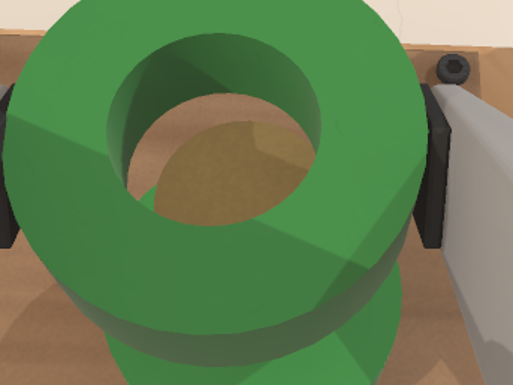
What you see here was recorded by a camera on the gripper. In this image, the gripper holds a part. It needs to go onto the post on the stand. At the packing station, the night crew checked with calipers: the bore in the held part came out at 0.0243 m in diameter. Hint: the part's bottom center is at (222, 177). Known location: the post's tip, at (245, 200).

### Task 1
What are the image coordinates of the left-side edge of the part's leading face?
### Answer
(34, 195)
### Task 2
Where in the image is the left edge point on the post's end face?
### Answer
(154, 208)
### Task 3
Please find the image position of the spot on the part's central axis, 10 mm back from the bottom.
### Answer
(216, 143)
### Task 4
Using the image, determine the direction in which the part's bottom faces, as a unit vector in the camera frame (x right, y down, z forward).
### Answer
[0.05, 0.44, 0.90]
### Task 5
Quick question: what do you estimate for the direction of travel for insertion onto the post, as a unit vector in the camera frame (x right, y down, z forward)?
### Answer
[0.02, 0.47, 0.88]
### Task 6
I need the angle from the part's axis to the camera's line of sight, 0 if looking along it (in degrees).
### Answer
24
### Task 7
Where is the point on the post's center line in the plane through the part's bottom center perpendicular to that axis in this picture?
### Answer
(244, 189)
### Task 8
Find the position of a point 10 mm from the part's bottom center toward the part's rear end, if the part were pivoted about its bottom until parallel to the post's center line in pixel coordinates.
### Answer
(219, 140)
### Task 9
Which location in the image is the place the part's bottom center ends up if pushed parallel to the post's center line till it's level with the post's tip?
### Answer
(224, 188)
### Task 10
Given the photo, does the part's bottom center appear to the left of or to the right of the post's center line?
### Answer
left
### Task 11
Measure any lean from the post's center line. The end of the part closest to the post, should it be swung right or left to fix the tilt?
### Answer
It should be swung left.
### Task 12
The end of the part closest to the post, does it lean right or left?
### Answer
It leans right.
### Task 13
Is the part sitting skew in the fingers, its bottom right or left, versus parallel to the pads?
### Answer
right
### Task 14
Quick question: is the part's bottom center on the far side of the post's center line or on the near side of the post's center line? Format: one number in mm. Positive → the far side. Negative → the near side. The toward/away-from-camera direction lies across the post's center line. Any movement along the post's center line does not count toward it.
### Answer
1.9
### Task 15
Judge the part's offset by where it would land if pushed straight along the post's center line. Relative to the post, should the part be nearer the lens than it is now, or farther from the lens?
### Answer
Nearer
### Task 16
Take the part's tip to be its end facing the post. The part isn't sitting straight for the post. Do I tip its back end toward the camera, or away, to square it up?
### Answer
Away
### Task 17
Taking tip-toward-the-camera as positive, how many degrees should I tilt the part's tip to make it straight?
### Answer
2 degrees
